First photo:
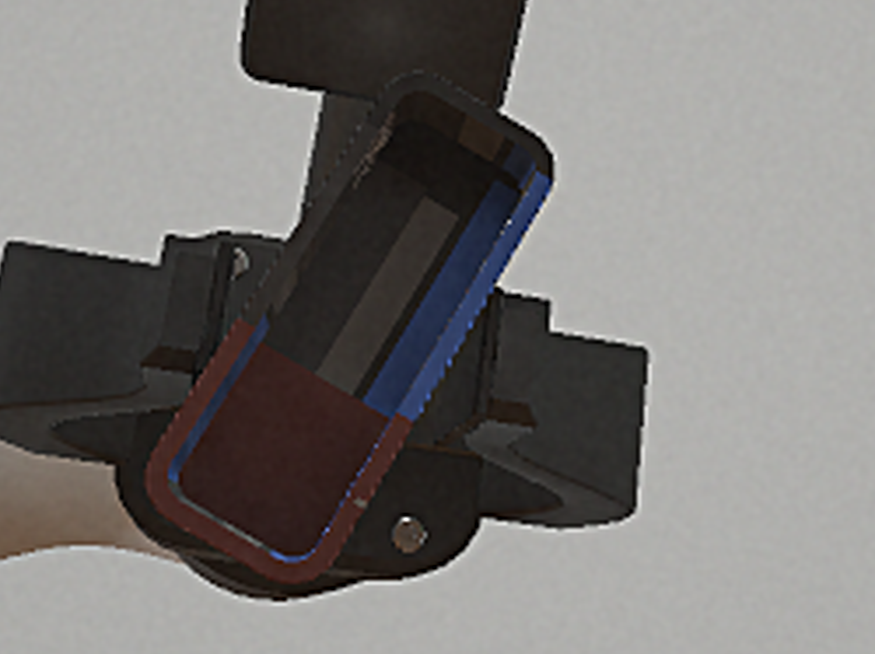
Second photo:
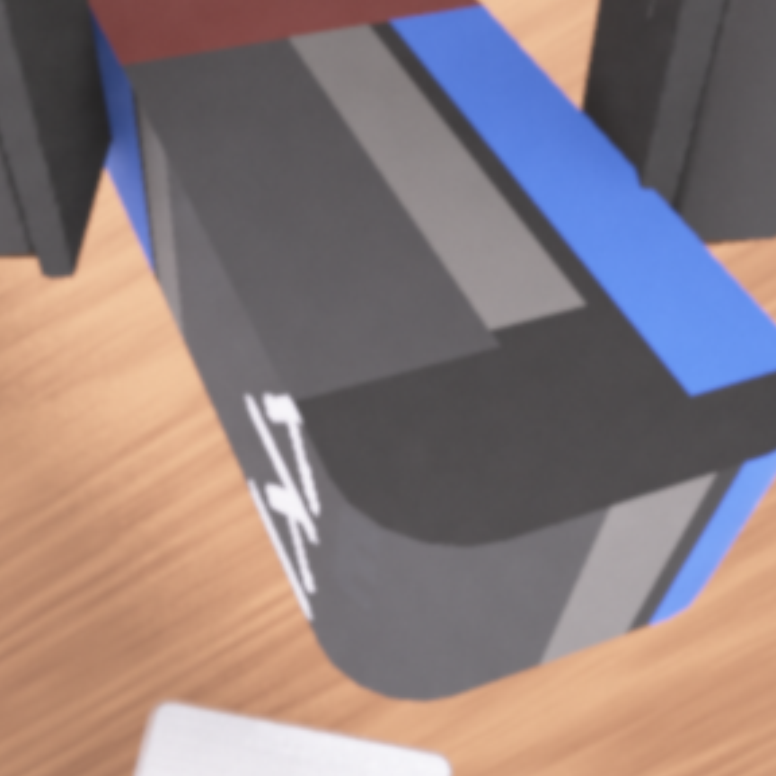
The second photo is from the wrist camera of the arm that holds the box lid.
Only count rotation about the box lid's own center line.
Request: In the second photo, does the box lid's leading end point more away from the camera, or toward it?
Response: away
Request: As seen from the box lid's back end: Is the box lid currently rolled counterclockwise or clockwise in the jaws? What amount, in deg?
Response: 22° counterclockwise
